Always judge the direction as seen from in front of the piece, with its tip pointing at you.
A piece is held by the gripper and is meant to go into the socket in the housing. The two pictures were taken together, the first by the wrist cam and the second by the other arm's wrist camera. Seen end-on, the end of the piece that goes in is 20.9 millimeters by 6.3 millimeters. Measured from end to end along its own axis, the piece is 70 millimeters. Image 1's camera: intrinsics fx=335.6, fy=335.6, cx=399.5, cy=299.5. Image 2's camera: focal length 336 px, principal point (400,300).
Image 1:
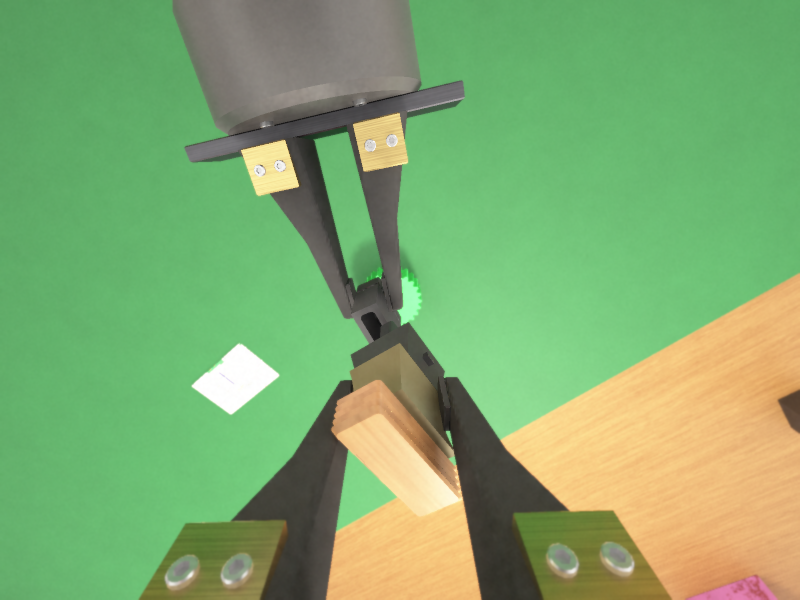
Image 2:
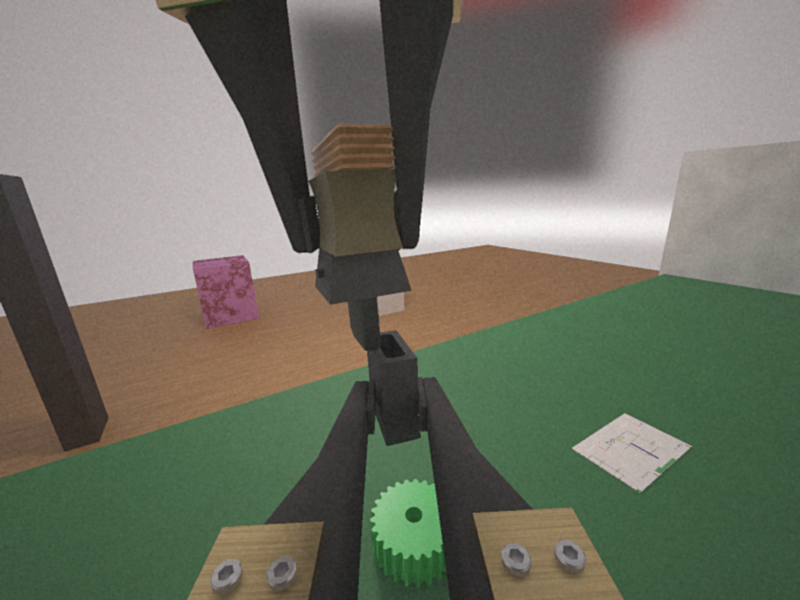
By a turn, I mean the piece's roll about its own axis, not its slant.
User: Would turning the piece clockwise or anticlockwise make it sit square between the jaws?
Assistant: Anticlockwise
